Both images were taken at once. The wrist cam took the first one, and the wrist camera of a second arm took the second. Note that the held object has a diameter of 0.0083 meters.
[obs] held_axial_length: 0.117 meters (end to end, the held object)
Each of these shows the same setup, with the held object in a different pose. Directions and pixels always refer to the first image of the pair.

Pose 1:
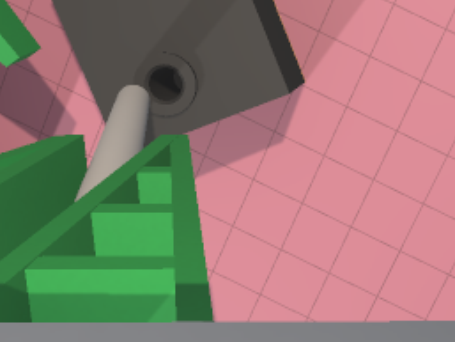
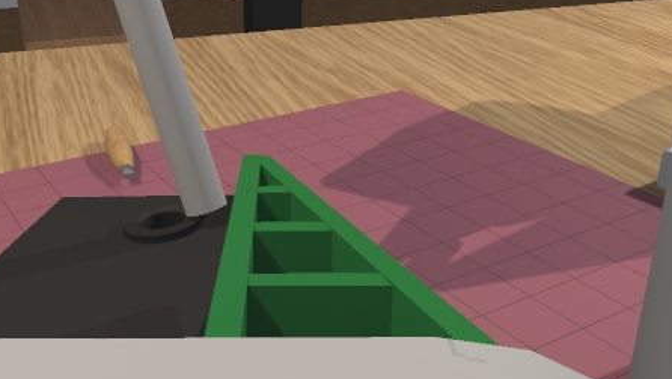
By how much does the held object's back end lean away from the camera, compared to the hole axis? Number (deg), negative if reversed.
-13
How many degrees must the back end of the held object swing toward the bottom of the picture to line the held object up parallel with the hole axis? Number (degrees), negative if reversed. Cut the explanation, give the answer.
-7
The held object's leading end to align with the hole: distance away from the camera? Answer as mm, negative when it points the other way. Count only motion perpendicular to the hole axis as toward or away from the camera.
-8.8
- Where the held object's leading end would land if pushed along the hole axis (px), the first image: [134, 100]
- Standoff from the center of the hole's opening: 1.2 mm

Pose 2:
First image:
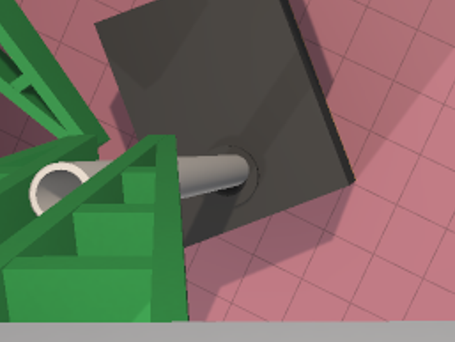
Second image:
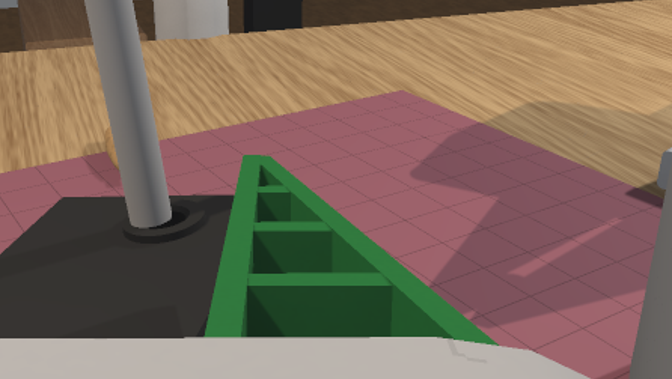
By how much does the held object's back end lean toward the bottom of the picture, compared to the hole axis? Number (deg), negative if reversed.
0
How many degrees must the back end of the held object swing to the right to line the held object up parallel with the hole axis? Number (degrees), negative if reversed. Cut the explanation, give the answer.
0
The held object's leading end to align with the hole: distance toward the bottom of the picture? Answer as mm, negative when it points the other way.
1.6
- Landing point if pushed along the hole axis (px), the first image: [233, 170]
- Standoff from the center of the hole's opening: 0.2 mm

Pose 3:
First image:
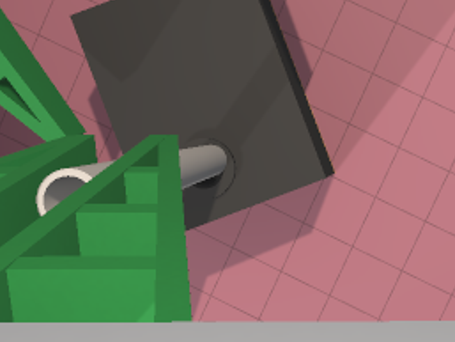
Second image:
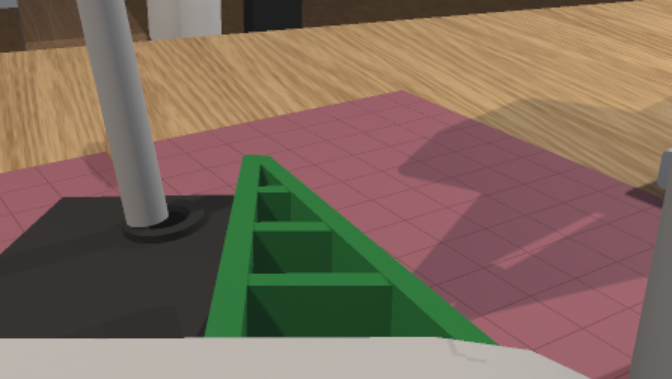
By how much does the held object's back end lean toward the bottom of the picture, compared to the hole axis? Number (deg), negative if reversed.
1
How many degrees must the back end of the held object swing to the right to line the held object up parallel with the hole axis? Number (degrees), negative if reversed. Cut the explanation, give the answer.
-3
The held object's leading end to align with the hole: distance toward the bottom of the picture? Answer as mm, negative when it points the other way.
2.3
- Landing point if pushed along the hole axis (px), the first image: [211, 160]
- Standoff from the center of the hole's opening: 0.4 mm

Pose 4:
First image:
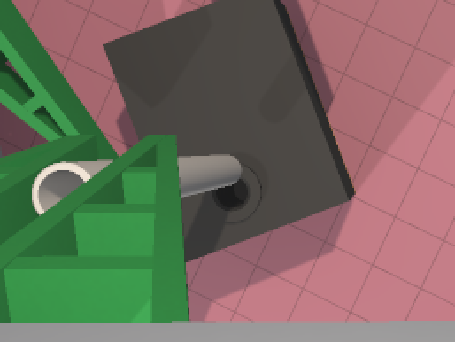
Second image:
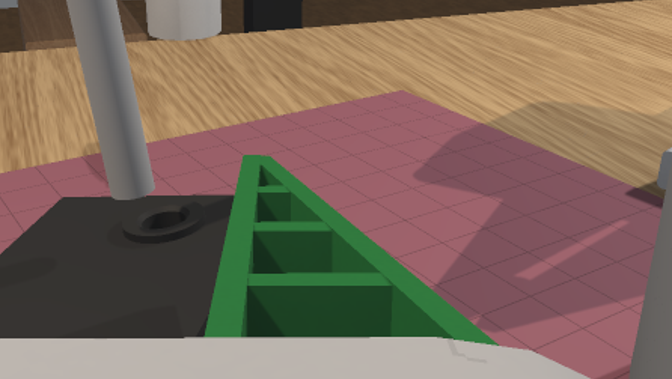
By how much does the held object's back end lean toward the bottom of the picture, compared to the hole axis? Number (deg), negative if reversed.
0
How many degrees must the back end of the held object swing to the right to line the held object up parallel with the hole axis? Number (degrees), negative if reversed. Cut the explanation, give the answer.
-1
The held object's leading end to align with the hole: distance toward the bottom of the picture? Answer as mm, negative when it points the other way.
6.3
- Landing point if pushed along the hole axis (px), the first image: [231, 169]
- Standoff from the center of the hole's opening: 8.3 mm
